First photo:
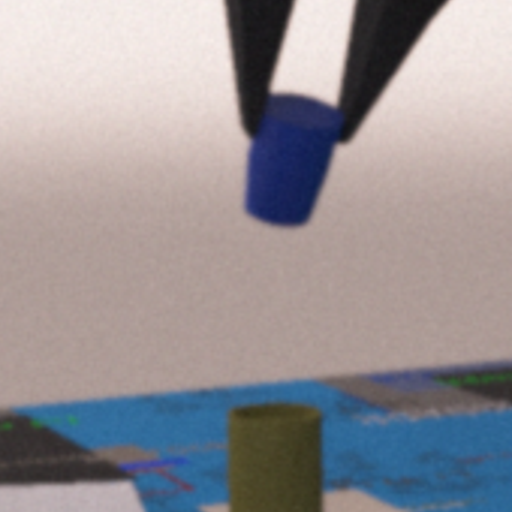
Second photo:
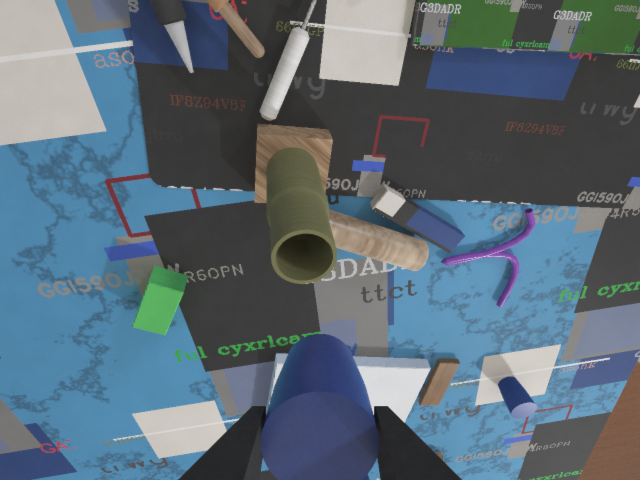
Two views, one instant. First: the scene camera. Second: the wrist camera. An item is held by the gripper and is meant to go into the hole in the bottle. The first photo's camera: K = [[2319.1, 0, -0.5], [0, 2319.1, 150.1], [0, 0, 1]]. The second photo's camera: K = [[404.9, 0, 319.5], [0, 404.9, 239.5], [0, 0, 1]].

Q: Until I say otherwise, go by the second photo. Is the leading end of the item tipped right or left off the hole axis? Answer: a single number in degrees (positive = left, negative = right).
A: -4
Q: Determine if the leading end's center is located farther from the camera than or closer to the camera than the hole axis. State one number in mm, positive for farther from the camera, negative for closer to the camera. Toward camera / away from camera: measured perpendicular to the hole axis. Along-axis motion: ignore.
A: -3.7
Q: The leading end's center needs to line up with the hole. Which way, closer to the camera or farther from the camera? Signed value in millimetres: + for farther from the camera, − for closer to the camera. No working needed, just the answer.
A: 3.7
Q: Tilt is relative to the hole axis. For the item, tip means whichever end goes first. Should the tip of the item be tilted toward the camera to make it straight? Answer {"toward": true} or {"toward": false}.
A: {"toward": true}
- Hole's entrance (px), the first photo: x=274, y=412
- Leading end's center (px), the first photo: x=276, y=212
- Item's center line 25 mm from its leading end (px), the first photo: x=297, y=122
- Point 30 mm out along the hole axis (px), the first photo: x=272, y=297
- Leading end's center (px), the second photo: x=320, y=364
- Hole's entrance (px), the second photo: x=304, y=257
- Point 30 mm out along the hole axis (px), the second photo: x=312, y=314
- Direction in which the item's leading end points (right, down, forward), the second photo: [0.00, -0.22, 0.98]
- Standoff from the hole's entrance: 52.3 mm
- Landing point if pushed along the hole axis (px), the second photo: x=303, y=249
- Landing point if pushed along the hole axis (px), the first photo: x=280, y=414
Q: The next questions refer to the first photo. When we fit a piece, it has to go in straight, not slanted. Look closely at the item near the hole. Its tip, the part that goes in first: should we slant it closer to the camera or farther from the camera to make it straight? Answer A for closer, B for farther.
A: A
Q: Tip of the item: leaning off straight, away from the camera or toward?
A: Away
